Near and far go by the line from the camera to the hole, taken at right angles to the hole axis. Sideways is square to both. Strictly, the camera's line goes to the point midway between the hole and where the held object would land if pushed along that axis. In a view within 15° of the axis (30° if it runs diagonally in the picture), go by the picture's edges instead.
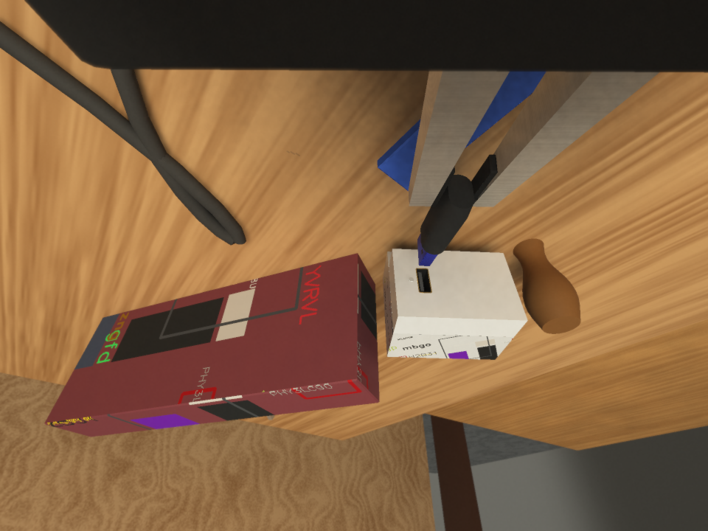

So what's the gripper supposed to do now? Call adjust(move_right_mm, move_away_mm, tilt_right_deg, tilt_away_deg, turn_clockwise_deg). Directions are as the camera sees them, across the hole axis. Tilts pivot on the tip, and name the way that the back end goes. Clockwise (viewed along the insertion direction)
adjust(3.4, -4.8, -8, 13, 0)
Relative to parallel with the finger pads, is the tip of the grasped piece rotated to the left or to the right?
Left
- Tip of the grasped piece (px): (423, 252)
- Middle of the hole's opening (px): (423, 280)
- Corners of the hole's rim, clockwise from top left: (416, 268), (427, 268), (431, 292), (419, 292)
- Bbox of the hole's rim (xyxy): [416, 268, 431, 292]
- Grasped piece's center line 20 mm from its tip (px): (439, 226)
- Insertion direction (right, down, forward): [-0.04, 0.64, 0.77]
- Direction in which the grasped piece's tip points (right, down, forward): [-0.09, 0.42, 0.90]
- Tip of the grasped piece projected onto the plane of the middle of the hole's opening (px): (418, 269)
